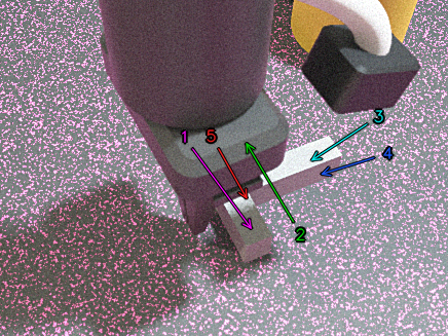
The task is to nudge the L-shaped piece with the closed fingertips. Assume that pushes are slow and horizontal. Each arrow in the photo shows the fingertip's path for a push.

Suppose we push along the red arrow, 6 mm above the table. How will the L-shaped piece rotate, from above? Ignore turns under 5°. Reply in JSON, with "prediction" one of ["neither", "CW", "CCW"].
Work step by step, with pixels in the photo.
The push goes from (218, 148) to (246, 197).
In the photo, it goes mostly down.
The center of mass is at (267, 190).
The push's line passes left of the center of mass.
Pushing down, left of the center of mass, turns it counterclockwise.
Answer: {"prediction": "CCW"}
